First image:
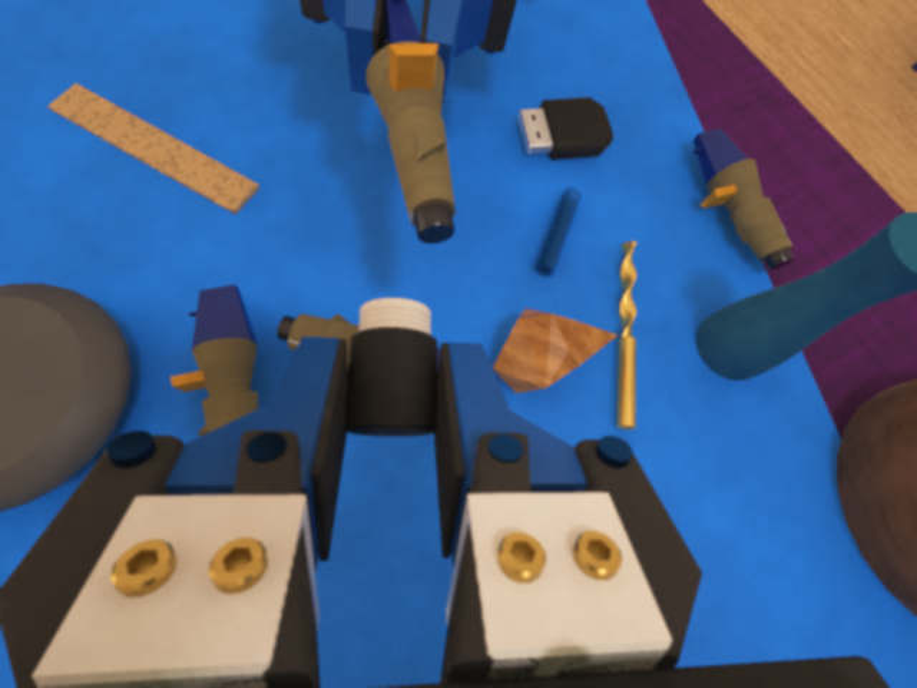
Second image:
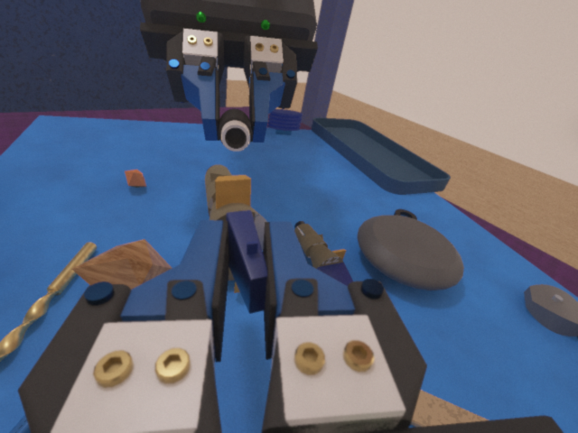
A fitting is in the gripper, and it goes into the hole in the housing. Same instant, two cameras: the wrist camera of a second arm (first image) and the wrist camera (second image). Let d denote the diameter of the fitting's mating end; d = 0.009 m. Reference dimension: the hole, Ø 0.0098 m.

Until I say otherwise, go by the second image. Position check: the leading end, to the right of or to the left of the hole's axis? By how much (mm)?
8 mm left
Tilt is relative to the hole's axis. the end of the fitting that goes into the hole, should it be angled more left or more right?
right
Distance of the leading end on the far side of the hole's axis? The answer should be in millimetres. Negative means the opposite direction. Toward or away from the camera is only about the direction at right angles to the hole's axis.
9
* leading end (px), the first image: (436, 234)
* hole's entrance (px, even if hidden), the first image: (395, 310)
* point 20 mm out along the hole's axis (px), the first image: (399, 221)
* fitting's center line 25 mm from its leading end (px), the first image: (419, 145)
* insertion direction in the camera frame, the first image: [0.00, 0.96, -0.29]
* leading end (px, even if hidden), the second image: (216, 174)
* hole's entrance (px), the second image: (235, 138)
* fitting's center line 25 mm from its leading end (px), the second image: (226, 203)
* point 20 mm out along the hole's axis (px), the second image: (236, 153)
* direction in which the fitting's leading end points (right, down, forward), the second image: [-0.34, -0.54, 0.77]
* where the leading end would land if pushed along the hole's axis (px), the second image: (218, 154)
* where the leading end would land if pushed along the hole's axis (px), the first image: (435, 326)
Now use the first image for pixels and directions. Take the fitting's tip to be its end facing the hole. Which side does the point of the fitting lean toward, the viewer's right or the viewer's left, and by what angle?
The viewer's right, 10°
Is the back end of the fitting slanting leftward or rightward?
It slants leftward.
